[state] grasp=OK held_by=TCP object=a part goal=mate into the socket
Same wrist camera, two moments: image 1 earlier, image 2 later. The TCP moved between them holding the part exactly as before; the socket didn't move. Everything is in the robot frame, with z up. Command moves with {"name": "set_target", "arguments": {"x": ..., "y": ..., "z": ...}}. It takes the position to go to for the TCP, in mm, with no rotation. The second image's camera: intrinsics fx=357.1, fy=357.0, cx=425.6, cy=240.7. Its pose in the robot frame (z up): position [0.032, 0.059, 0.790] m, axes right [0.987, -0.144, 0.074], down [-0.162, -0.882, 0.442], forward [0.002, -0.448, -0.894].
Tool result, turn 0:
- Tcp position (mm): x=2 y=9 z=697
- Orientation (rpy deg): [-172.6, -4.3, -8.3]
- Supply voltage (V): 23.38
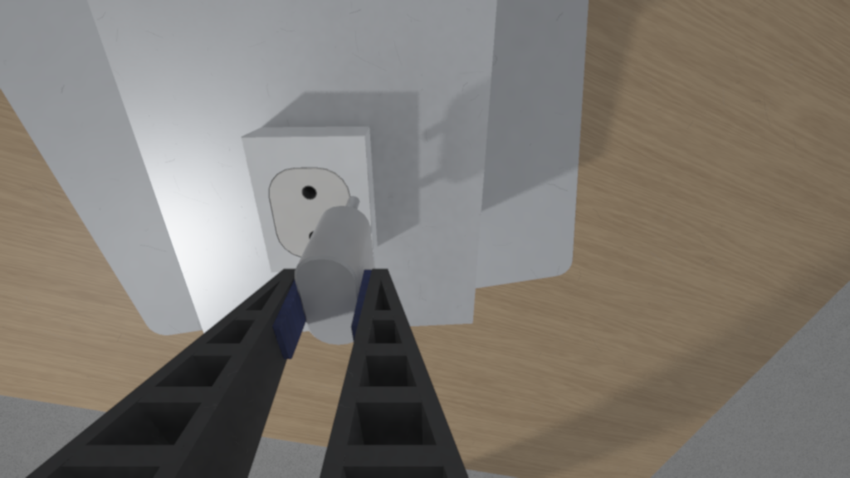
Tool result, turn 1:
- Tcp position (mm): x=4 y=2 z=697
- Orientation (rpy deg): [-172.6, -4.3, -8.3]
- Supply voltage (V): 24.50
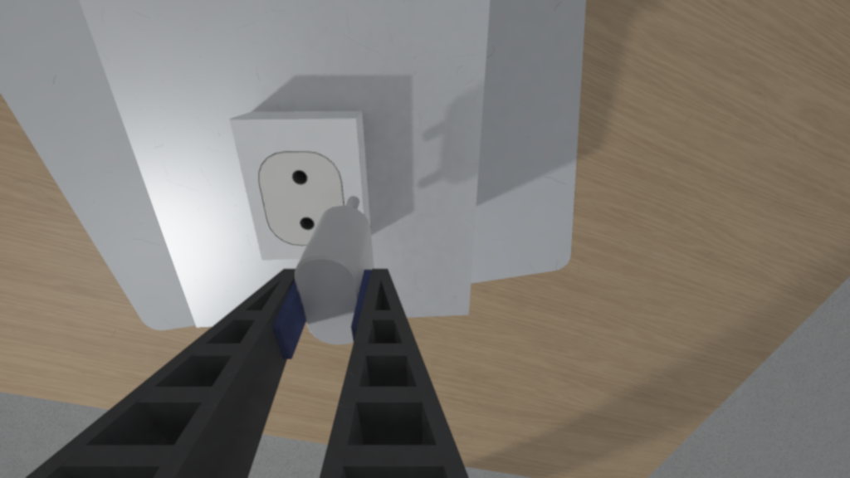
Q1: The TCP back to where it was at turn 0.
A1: {"name": "set_target", "arguments": {"x": 2, "y": 9, "z": 697}}
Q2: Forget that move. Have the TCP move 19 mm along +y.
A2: {"name": "set_target", "arguments": {"x": 4, "y": 21, "z": 697}}
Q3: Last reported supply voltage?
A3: 24.50 V
